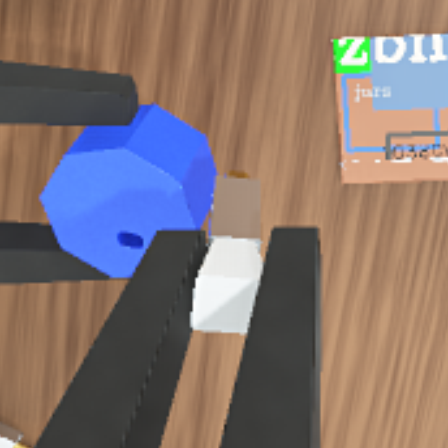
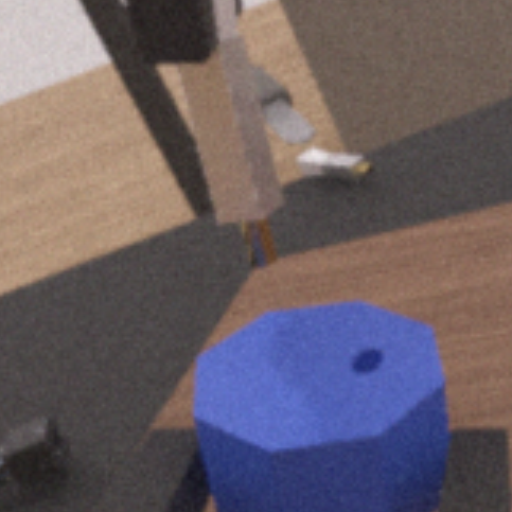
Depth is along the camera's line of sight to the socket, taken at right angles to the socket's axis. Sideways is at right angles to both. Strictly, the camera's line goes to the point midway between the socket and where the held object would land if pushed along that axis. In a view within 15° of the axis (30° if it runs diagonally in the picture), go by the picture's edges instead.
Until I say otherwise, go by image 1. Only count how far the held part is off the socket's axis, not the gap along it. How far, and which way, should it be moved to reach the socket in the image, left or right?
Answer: 11.1 mm left

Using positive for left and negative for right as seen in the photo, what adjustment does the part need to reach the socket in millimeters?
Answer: +11.1 mm

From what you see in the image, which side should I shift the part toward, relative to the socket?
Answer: The left

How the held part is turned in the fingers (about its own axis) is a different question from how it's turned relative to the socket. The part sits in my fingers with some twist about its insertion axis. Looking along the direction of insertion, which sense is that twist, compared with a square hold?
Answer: Clockwise

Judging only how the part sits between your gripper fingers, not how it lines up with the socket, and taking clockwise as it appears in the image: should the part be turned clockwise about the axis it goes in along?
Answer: No

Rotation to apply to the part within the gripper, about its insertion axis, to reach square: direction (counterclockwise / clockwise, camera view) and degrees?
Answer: counterclockwise, 12°

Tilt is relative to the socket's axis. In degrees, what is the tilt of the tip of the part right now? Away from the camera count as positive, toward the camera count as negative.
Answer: +13°

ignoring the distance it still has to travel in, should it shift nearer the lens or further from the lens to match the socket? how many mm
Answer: further from the lens, 22.9 mm

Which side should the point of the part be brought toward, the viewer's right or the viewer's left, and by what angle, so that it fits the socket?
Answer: The viewer's right, 8°

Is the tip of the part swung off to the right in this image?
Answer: No.
